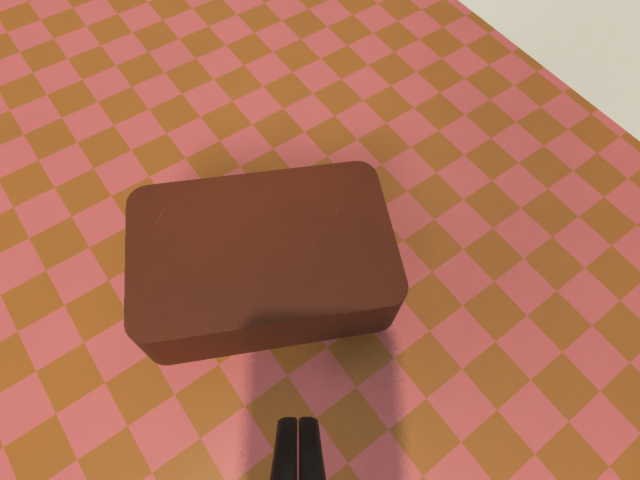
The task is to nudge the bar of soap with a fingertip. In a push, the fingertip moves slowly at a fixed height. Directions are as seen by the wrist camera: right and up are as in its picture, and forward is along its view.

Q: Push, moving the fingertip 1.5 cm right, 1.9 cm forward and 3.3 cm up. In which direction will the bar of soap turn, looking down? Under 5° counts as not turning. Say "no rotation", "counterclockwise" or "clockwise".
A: counterclockwise

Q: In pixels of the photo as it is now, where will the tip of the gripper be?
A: [352, 282]

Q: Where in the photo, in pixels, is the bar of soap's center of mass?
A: [264, 259]

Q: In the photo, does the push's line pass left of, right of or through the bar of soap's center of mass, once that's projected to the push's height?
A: Right of it

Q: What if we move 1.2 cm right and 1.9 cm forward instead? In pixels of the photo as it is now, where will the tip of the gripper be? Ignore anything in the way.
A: [341, 398]

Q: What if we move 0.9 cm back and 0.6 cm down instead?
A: [296, 465]
